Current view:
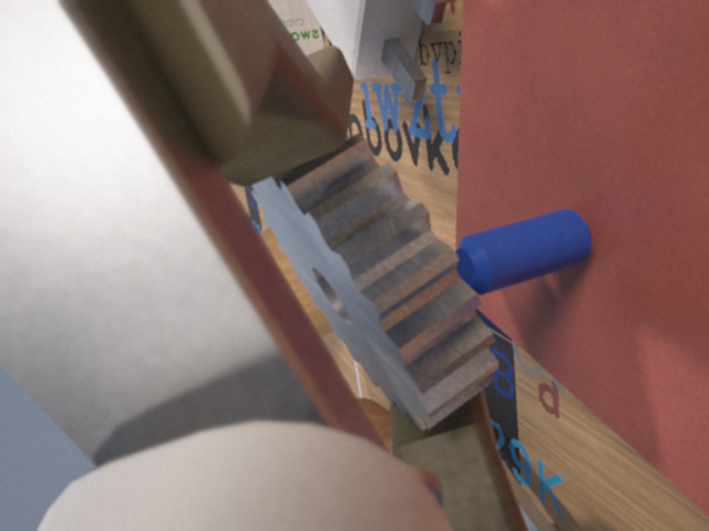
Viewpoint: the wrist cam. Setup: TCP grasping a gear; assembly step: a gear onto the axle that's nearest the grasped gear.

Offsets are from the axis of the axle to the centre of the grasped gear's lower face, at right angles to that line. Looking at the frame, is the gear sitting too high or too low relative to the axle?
Too high
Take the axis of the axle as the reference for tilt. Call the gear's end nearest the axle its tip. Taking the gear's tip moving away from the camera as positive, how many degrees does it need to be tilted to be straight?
7°
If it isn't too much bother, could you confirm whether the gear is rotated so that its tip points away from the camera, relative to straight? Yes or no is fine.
No
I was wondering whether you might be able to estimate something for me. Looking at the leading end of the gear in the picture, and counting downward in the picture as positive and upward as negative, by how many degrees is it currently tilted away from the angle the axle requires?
-17°
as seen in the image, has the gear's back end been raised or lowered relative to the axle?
it's been lowered.
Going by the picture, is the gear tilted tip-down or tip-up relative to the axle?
tip-up
